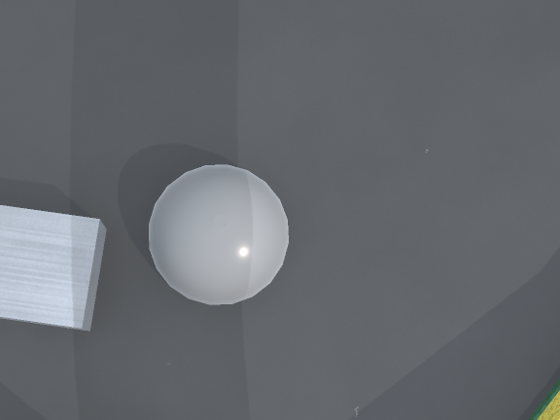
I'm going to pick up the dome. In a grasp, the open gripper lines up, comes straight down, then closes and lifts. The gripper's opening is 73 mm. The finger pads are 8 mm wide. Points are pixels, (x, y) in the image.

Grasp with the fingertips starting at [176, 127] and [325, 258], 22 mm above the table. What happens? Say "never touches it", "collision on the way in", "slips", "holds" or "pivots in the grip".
slips
